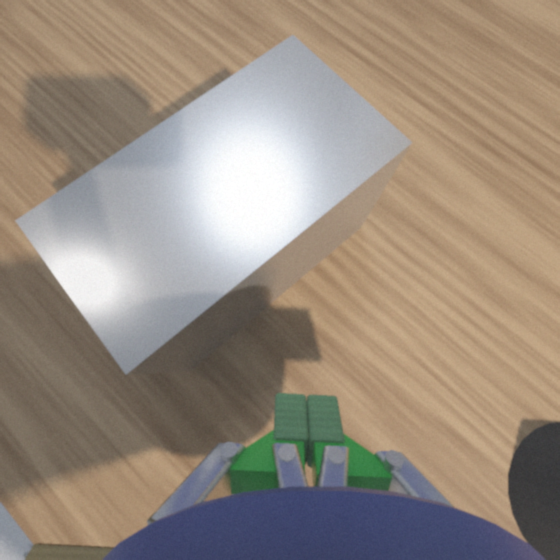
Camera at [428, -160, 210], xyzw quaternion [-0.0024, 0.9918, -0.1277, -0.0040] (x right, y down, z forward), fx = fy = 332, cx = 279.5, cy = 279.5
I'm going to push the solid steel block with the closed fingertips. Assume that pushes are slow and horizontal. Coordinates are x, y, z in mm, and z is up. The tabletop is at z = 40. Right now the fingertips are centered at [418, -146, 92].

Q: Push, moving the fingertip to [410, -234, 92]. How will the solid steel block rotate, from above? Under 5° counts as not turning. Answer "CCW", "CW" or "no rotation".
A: CCW
